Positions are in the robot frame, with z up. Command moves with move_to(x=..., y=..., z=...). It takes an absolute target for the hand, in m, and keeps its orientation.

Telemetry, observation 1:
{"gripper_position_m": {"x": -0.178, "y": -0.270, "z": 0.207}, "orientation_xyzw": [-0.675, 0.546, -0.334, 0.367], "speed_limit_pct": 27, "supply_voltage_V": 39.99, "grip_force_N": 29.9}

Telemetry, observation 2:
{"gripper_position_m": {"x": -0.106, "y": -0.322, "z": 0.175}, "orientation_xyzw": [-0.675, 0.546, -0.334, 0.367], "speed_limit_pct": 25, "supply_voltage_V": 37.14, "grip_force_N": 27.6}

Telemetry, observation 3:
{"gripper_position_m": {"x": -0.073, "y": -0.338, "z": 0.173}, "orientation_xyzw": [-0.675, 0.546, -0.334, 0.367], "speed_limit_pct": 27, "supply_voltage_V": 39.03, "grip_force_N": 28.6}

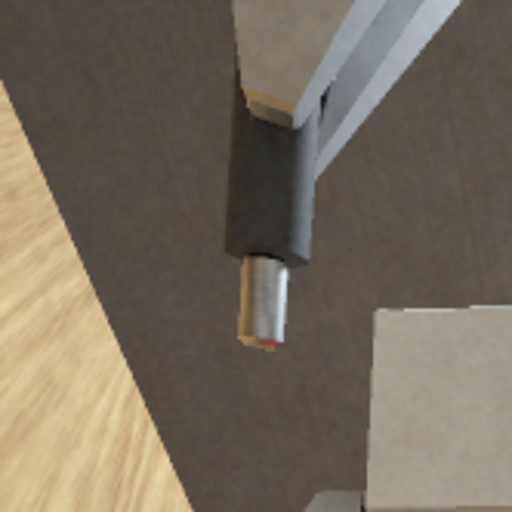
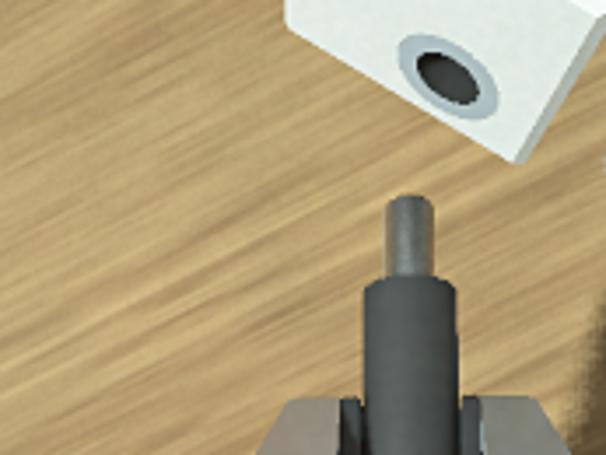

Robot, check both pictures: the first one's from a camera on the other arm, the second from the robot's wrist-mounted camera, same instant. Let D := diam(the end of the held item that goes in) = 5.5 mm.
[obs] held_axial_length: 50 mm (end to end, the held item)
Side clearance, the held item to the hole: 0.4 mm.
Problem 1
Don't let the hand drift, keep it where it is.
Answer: move_to(x=-0.073, y=-0.338, z=0.173)
